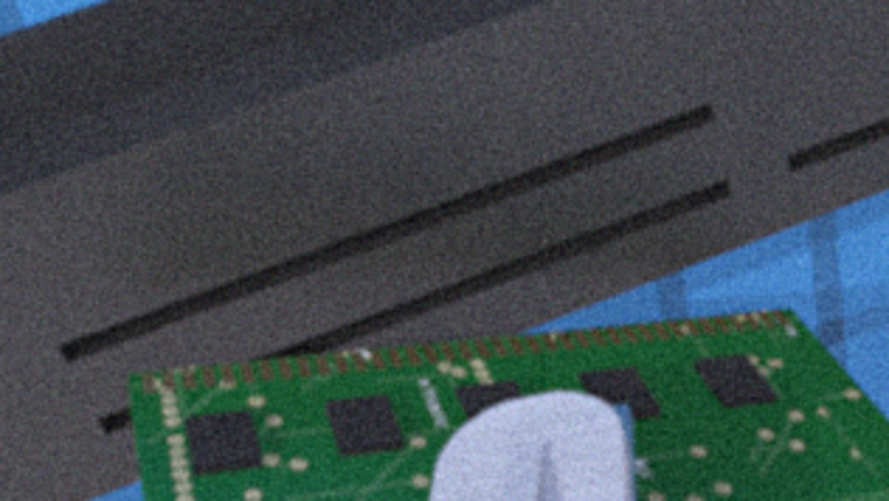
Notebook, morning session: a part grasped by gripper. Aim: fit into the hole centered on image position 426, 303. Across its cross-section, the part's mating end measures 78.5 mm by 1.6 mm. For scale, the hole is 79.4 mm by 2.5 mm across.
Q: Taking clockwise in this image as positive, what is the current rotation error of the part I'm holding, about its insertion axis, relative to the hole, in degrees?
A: +20°

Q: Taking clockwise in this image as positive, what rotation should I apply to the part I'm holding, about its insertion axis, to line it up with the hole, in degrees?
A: -20°

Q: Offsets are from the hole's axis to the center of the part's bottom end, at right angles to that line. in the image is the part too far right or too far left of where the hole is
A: too far right

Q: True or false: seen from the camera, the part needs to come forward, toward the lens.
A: True

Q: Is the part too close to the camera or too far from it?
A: Too far

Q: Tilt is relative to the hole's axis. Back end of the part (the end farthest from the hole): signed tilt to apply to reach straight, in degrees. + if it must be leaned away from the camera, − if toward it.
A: -5°
